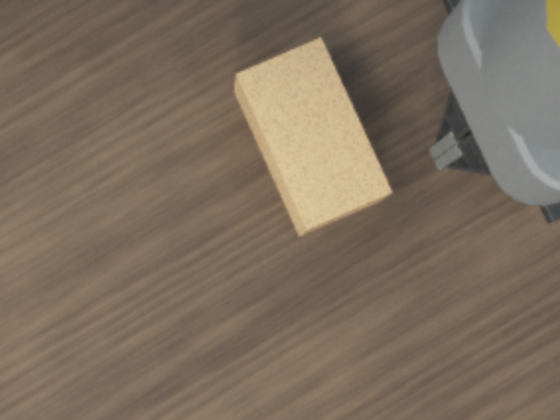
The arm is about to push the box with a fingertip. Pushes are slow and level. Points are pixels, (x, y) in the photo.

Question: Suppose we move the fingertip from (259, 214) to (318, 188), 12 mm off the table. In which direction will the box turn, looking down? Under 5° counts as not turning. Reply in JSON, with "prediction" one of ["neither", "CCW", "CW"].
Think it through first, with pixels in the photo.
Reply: In the photo, it goes mostly right.
The center of mass is at (309, 139).
The push's line passes below the center of mass.
Pushing right, below the center of mass, turns it counterclockwise.
Answer: {"prediction": "CCW"}
